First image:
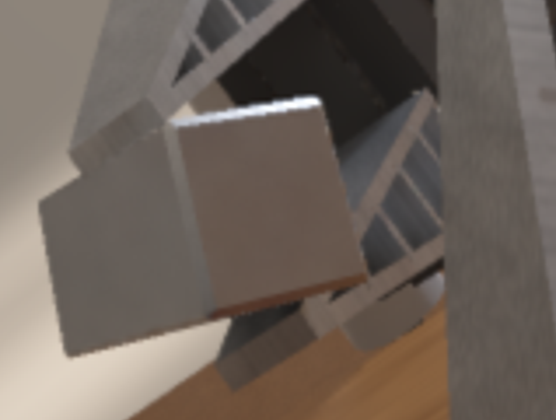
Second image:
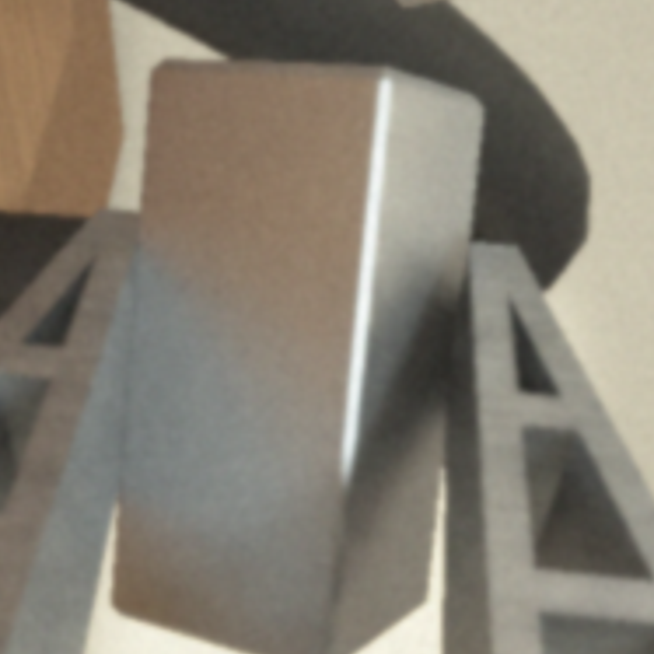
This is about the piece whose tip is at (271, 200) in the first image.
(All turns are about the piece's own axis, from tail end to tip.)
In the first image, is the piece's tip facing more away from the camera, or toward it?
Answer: toward
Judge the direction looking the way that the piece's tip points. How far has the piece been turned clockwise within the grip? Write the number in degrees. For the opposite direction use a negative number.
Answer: -26
